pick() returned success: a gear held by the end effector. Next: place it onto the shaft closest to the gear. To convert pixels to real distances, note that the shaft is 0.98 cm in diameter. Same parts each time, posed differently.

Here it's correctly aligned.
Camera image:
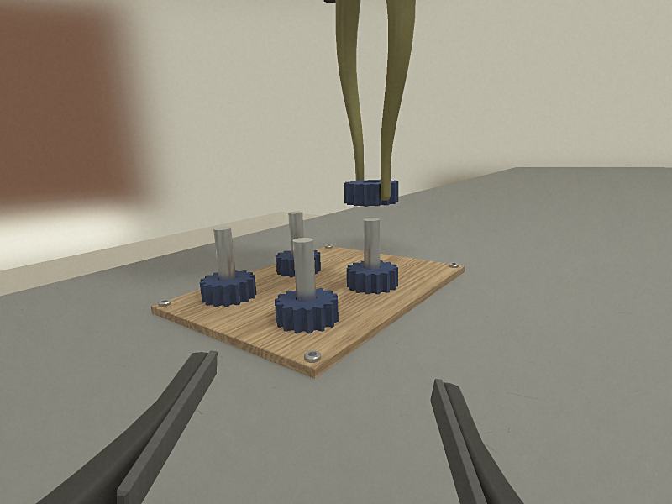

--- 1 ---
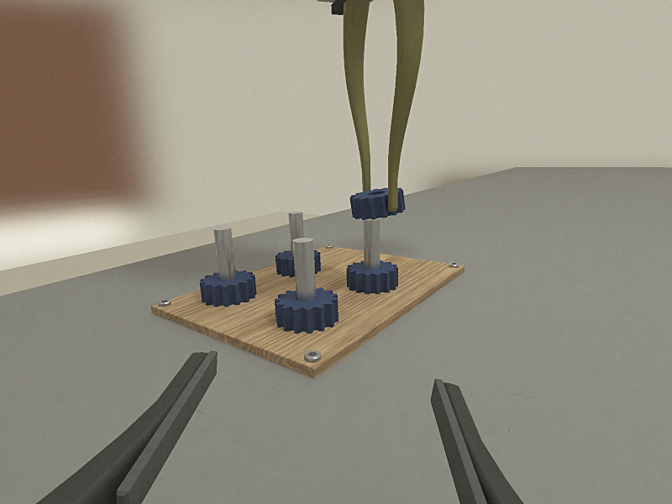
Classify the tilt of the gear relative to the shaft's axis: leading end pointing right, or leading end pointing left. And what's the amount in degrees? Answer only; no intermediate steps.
Right, 7.1°

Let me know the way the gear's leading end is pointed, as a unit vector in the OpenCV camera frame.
[0.16, 0.94, 0.29]

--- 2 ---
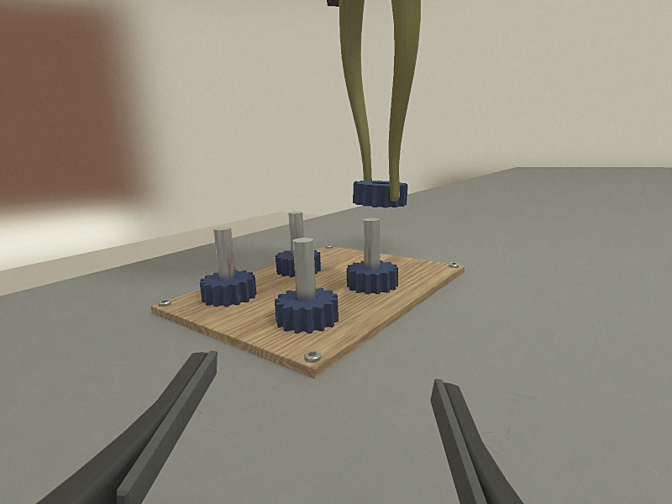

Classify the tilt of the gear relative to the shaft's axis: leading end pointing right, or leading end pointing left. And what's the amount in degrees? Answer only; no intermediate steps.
Left, 3.8°

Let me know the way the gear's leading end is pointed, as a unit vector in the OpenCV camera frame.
[-0.03, 0.96, 0.27]

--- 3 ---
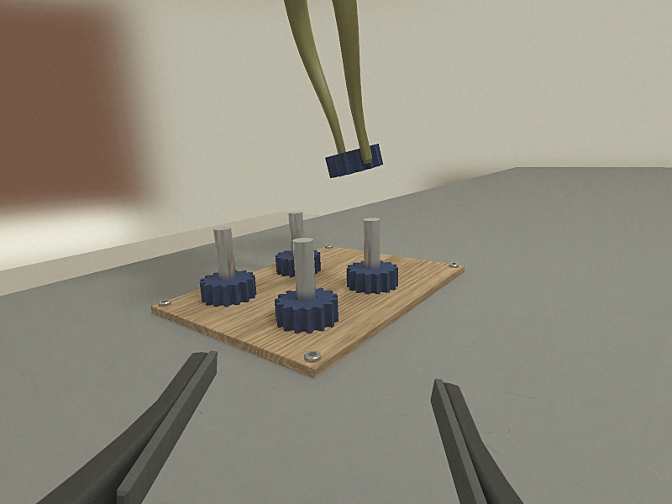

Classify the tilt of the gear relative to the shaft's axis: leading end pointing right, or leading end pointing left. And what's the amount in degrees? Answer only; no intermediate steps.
Right, 12.5°

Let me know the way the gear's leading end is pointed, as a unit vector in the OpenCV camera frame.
[0.25, 0.94, 0.22]

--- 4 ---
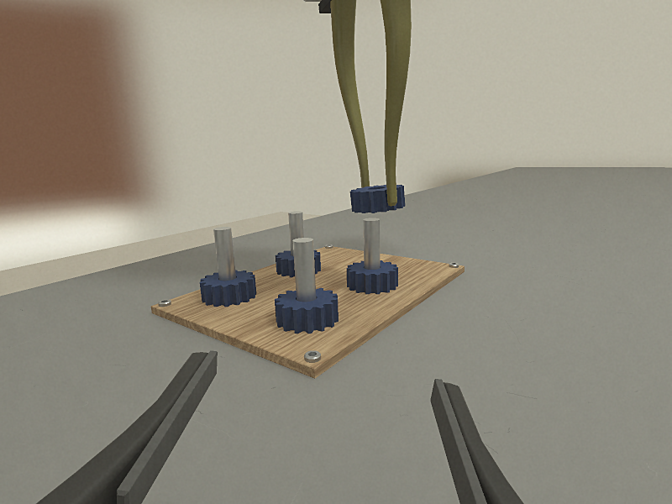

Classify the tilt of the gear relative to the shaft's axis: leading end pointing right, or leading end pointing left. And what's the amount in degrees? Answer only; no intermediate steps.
Right, 4.4°

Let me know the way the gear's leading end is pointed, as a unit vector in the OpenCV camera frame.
[0.11, 0.96, 0.25]

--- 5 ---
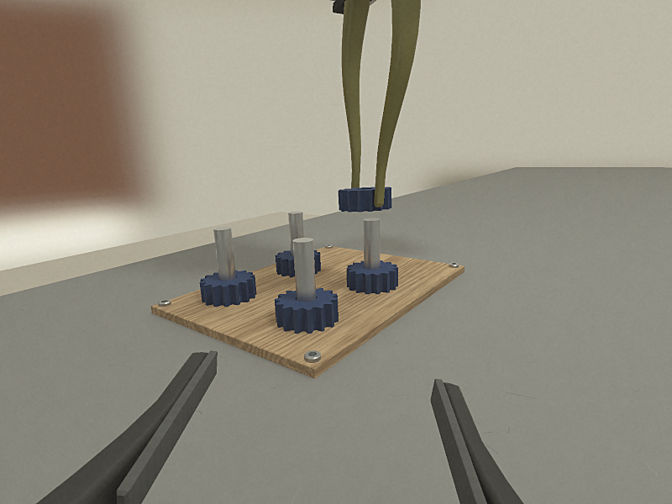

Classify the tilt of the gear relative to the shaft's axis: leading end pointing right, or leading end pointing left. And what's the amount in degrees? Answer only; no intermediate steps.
Right, 1.3°

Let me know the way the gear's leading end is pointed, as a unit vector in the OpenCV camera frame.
[0.06, 0.98, 0.21]

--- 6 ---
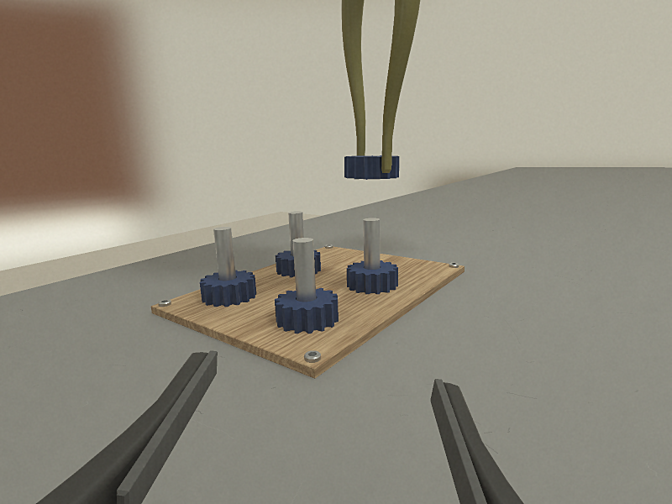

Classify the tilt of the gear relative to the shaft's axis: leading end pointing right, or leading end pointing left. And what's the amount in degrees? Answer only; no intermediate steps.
Left, 1.4°

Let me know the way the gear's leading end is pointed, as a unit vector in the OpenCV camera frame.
[0.01, 0.97, 0.25]

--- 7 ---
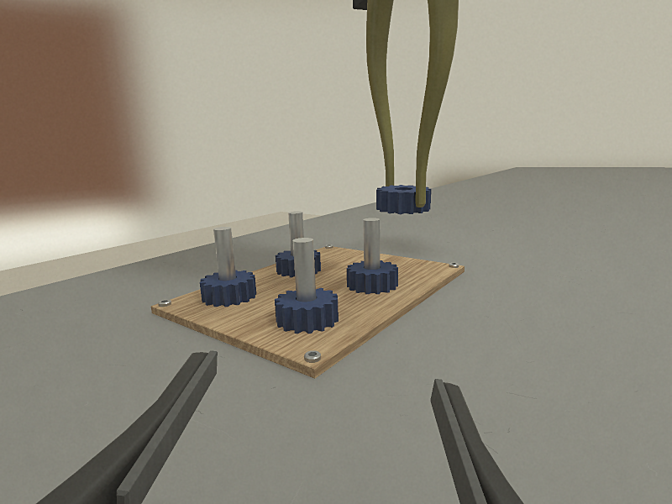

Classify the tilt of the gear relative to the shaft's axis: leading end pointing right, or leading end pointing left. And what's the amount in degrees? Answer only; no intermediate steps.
Left, 1.1°

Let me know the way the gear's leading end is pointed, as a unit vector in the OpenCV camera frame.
[0.02, 0.96, 0.29]
